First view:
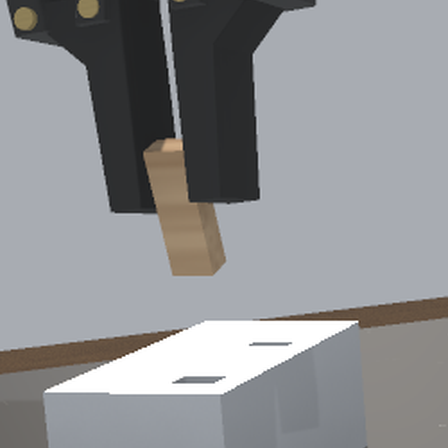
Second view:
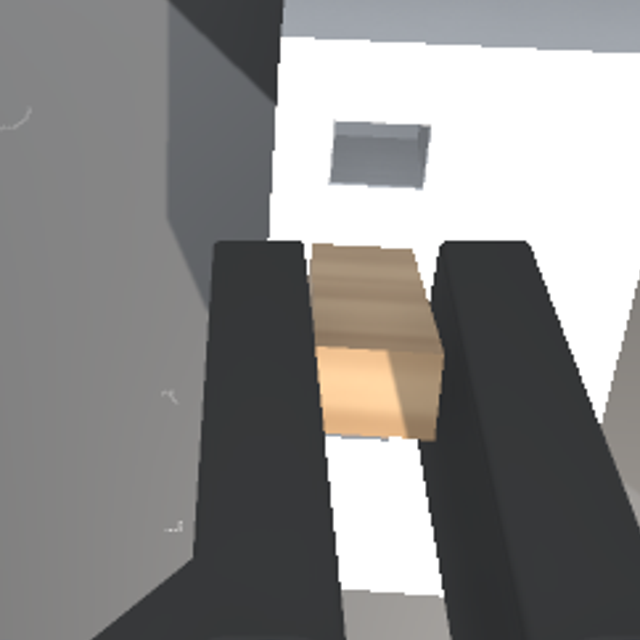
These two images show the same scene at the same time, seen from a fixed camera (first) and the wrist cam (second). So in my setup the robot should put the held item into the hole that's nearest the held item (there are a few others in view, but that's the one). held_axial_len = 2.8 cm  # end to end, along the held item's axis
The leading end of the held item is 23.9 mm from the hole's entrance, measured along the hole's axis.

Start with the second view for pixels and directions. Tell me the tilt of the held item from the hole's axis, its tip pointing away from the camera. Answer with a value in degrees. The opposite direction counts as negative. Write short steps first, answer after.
Tip at (359, 281)
20 mm back along its center line: (369, 356)
If it were straight, that would be at (362, 417)
The difference has a component of 53.9 px towards the camera
At about 9.71 px/mm, that's 53.9 / 9.71 = 5.6 mm
Its back end leans asin(5.6 / 20) = 16° that way, so its tip points away from the camera
Answer: 16

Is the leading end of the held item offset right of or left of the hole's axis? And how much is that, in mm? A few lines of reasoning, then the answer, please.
Tip at (359, 281), hole at (379, 155)
Gap along the axis ≈ 23.9 mm
Pushed straight in, it lands at (356, 157)
Its miss has a component of 23.3 px left
Scale that way ≈ 9.4 px/mm
Offset = 23.3 / 9.4 = 2.5 mm
Answer: Left, 2.5 mm
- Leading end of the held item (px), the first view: (199, 268)
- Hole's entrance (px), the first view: (198, 380)
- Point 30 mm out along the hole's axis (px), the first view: (185, 240)
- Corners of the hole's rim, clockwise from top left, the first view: (168, 383), (184, 375), (227, 376), (211, 384)
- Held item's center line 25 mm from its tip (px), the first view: (173, 157)
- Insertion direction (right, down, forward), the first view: [0.06, 0.98, 0.19]
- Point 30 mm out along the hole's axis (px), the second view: (387, 316)
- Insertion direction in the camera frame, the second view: [0.10, -0.60, 0.80]
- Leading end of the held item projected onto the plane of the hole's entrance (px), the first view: (209, 379)
